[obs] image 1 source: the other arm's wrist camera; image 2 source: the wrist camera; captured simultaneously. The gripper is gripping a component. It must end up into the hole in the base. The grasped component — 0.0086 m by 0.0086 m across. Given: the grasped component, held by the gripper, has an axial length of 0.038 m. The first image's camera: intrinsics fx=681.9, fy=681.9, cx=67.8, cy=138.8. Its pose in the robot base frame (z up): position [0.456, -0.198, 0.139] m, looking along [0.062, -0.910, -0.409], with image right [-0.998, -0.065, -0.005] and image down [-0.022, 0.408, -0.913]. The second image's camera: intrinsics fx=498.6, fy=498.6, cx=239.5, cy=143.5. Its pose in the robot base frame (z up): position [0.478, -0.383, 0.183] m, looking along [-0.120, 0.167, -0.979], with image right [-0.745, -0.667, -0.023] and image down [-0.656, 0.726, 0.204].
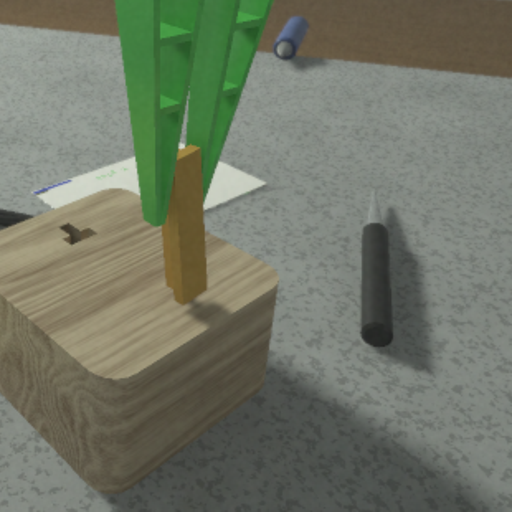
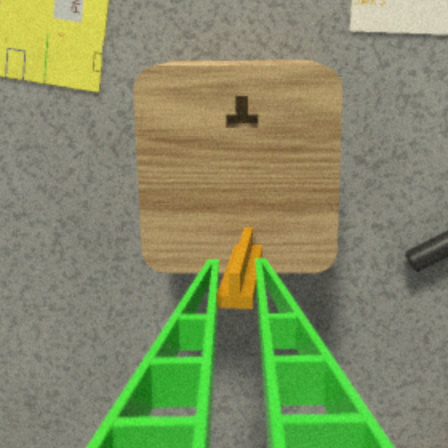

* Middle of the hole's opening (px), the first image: [73, 232]
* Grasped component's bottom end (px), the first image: [182, 290]
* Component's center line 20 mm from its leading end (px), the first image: [177, 219]
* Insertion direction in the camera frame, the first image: [0.01, 0.91, 0.41]
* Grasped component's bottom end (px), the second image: [248, 240]
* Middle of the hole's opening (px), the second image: [241, 112]
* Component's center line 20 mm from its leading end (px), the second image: [242, 263]
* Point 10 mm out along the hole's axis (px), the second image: [241, 117]
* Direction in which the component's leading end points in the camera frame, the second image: [0.11, -0.12, 0.99]
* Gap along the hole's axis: 2.0 mm
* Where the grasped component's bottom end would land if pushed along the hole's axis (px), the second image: [248, 237]
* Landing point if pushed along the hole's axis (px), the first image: [181, 296]

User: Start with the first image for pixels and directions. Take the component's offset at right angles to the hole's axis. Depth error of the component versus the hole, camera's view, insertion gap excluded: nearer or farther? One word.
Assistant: nearer

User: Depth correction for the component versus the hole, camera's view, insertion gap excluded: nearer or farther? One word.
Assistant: farther

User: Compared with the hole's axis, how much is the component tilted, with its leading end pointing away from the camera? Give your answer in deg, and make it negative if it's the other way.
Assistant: 0

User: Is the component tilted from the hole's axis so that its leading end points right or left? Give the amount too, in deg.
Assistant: 7 degrees right

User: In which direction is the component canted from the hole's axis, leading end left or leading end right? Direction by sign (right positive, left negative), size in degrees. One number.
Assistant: 7
